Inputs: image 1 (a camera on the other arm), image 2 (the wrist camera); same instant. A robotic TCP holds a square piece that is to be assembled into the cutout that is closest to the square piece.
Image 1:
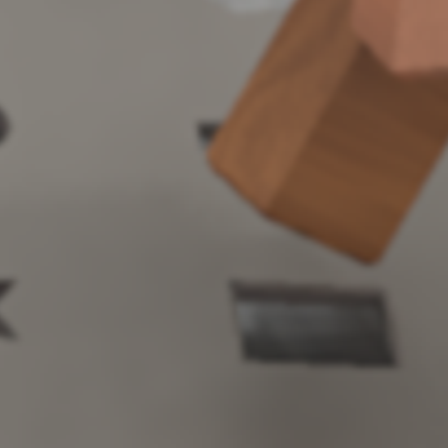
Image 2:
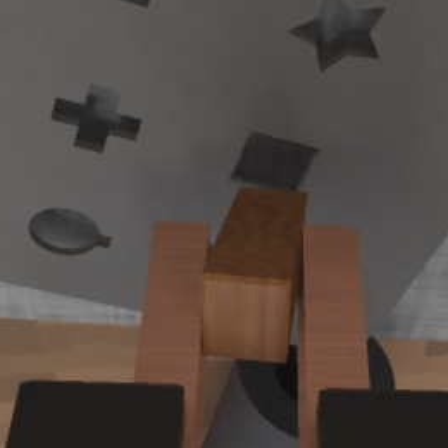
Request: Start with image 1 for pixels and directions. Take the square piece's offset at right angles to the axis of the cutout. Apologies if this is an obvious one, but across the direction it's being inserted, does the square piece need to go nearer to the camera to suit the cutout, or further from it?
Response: further
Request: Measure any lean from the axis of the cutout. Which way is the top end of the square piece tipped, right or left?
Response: It's tipped right.
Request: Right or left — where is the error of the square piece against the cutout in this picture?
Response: Left
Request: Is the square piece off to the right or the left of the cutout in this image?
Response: The left
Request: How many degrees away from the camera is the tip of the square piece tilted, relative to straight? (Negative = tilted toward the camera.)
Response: -19°
